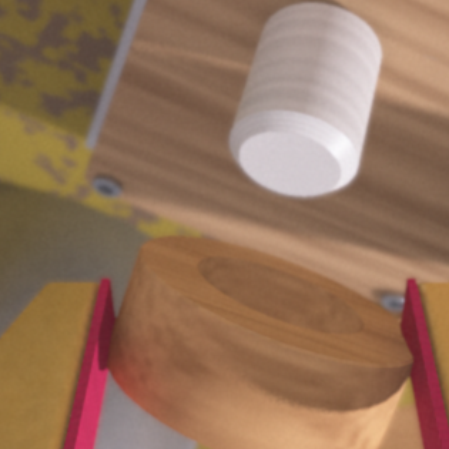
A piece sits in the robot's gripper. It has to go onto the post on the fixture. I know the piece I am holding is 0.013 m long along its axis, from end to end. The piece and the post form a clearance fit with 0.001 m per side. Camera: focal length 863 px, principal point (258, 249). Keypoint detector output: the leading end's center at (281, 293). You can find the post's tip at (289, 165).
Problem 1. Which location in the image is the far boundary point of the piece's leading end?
(299, 264)
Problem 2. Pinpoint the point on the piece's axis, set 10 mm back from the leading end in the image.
(252, 367)
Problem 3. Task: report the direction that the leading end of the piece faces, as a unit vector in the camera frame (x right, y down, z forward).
[0.34, -0.91, -0.23]
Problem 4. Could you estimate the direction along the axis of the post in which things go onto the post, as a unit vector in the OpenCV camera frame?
[0.23, -0.84, 0.49]
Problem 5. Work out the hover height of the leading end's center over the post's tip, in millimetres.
25.1 mm
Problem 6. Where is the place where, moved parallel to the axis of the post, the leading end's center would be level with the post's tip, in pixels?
(321, 130)
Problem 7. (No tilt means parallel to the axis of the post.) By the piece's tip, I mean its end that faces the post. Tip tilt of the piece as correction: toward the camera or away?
As correction, the tip should be tilted 43° away from the camera.
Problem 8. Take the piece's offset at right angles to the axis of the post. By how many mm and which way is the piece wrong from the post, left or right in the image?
3.1 mm right
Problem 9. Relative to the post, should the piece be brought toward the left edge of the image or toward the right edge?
It should be brought toward the left edge.
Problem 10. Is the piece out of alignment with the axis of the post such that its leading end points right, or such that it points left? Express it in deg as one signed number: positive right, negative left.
+6
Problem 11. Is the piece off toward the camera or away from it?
toward
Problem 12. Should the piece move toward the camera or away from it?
away
